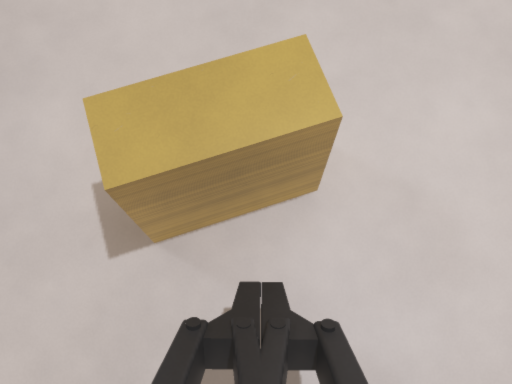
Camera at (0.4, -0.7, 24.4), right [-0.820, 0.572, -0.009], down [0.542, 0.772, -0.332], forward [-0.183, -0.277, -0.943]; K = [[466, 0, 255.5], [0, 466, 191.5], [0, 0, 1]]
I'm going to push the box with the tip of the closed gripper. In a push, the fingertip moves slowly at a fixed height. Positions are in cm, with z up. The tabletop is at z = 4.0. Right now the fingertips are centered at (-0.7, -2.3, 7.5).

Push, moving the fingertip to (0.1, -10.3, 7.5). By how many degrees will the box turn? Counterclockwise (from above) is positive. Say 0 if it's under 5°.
-42

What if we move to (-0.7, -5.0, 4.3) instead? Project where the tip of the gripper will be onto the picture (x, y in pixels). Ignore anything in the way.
(225, 255)

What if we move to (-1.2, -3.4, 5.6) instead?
(255, 272)

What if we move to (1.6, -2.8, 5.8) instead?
(203, 327)

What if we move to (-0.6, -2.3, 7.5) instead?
(258, 297)
